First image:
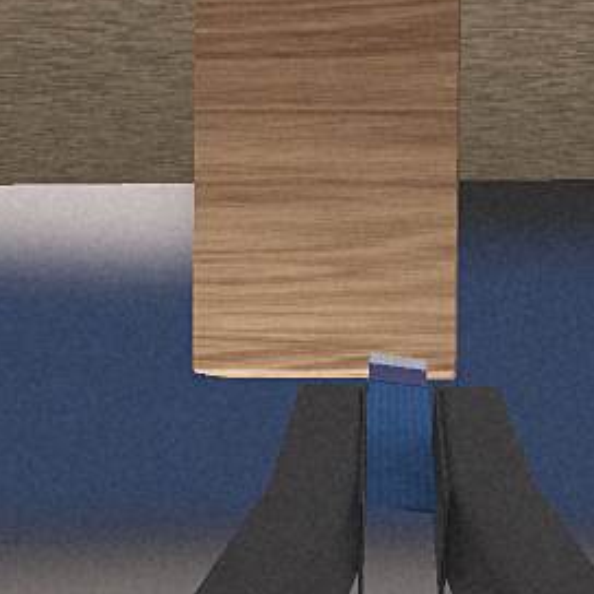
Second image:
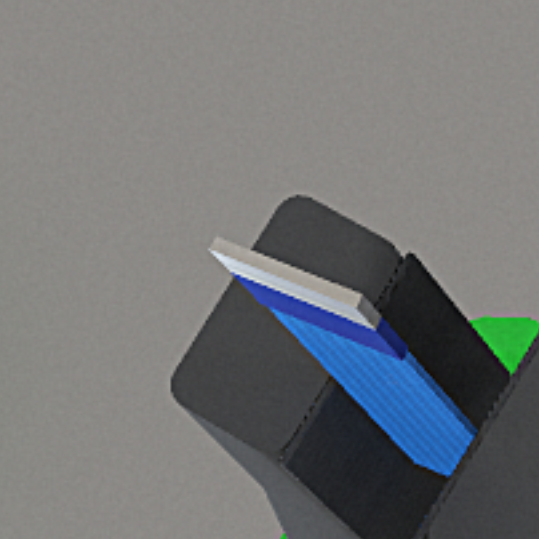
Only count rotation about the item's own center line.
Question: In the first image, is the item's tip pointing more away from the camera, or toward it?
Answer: away

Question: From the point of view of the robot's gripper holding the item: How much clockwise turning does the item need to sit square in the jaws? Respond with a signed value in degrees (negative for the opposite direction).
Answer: -7.2

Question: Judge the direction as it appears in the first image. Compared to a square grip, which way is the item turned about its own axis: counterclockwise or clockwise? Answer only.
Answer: clockwise

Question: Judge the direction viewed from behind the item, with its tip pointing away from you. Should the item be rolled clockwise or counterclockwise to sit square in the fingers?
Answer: counterclockwise

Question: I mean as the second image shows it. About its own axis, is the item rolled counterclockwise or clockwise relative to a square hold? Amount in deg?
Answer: 7.2° counterclockwise

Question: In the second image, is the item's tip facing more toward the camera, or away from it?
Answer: toward
